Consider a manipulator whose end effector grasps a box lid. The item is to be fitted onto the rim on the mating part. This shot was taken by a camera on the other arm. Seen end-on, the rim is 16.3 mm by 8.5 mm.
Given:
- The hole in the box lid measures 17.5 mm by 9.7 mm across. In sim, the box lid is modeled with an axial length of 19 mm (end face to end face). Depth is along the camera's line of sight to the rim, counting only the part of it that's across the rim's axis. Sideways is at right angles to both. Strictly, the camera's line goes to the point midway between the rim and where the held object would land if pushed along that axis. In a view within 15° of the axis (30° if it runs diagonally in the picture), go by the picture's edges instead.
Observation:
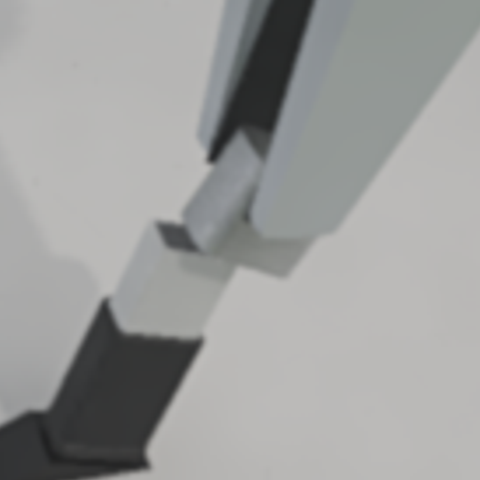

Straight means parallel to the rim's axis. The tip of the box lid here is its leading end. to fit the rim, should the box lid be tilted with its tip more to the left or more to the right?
right
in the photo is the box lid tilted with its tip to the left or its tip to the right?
left
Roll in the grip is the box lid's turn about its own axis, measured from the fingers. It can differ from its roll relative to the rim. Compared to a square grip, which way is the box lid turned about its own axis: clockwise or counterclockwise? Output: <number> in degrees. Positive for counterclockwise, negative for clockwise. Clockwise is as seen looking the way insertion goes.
-5
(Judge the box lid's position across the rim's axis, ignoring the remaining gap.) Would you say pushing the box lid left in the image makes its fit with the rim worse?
No
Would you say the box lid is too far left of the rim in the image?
No
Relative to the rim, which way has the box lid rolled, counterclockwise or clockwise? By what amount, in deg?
counterclockwise, 1 deg
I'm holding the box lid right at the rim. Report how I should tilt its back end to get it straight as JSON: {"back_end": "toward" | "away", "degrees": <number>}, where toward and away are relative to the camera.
{"back_end": "toward", "degrees": 7}
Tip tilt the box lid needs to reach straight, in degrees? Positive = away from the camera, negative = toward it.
+7°
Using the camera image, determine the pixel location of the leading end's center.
[234, 245]
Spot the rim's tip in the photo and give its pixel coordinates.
[195, 239]
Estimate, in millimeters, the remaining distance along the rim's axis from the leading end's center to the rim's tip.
2.0 mm
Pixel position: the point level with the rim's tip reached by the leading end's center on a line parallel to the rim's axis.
[230, 254]
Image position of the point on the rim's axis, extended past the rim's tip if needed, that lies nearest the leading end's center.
[200, 230]
